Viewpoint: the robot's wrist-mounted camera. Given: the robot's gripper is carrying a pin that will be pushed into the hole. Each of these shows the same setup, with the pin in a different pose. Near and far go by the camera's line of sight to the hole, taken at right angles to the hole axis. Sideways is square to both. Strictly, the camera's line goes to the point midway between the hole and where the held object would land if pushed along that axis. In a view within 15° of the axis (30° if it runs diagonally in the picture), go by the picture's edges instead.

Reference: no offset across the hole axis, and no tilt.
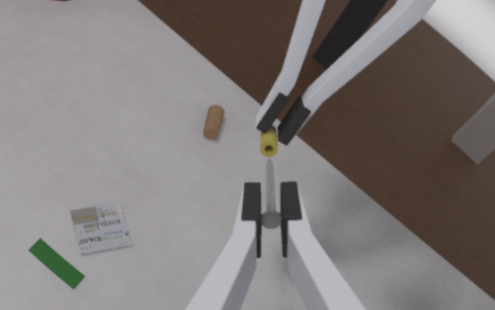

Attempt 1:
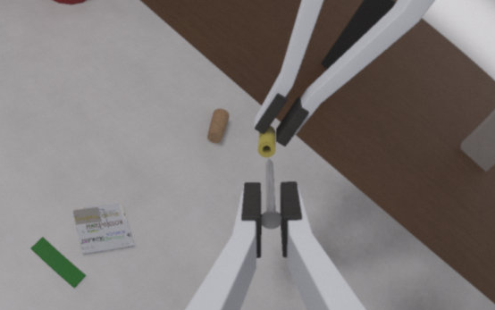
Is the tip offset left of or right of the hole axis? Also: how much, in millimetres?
1.4 mm right
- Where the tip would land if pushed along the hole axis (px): (269, 148)

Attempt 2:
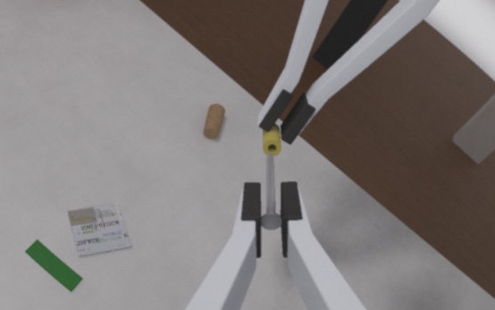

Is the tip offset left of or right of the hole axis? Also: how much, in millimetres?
1.1 mm left
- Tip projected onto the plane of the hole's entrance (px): (269, 148)

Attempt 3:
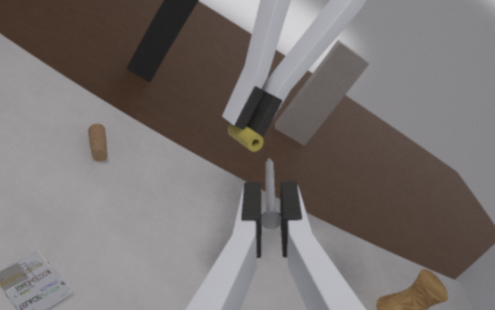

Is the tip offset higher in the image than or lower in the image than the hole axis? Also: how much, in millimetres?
2.2 mm lower
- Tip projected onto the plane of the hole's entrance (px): (254, 147)

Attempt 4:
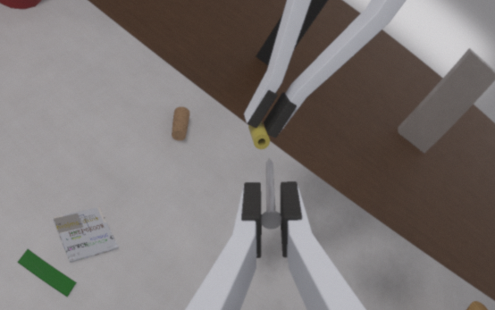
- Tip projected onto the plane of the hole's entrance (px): (259, 134)
